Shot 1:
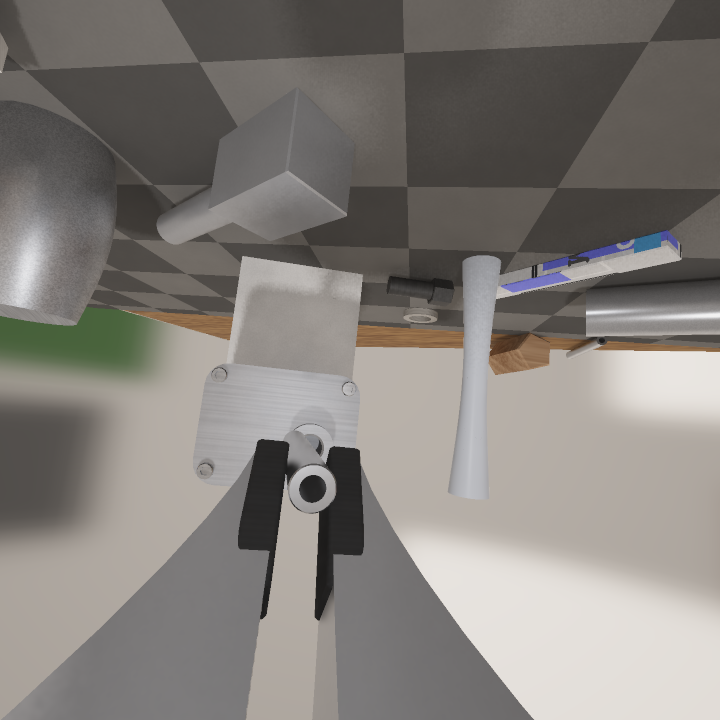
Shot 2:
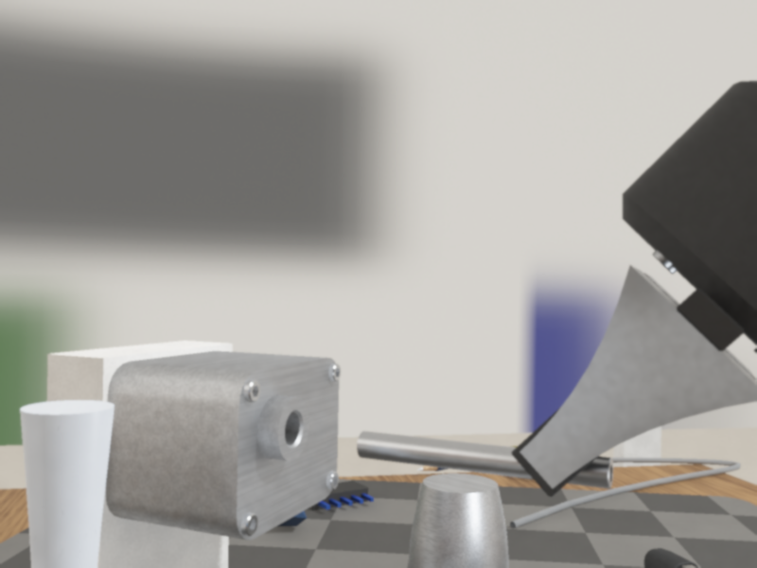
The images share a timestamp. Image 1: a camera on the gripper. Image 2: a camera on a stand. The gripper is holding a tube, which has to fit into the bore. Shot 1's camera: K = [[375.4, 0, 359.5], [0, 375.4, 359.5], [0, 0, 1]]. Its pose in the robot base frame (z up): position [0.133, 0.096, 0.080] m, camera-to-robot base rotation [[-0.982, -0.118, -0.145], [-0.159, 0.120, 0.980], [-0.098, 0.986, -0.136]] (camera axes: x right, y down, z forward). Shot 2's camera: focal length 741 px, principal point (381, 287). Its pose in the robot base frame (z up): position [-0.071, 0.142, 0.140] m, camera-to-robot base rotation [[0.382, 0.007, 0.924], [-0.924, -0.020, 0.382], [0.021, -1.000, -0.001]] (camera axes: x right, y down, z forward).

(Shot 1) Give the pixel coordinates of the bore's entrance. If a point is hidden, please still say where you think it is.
(309, 448)
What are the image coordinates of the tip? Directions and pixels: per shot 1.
(294, 442)
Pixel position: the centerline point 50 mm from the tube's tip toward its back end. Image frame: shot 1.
(304, 466)
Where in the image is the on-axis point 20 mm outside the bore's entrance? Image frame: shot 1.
(311, 454)
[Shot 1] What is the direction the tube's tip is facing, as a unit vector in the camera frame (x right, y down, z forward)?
[-0.21, 0.11, 0.97]
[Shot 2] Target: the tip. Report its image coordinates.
(362, 444)
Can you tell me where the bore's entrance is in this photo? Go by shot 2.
(294, 429)
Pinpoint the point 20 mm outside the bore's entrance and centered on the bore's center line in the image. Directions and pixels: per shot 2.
(354, 435)
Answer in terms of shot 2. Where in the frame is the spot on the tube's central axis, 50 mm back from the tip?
(527, 463)
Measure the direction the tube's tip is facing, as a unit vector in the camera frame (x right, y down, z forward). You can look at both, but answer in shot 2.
[-0.90, -0.01, 0.43]
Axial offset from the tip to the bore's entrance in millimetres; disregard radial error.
20.0 mm
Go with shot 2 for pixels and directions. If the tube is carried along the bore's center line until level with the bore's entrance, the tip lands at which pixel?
(303, 437)
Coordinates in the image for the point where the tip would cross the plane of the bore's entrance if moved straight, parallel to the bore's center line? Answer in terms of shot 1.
(295, 437)
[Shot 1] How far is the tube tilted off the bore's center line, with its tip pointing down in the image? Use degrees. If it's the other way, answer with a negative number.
-1
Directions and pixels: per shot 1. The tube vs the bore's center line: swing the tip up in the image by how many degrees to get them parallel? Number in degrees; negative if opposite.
-1
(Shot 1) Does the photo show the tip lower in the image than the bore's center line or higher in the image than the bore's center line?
Higher
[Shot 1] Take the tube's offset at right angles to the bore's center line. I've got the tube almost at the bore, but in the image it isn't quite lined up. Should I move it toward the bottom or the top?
bottom
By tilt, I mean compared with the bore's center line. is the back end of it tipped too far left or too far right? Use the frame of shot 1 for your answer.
right
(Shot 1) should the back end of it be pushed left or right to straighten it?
left
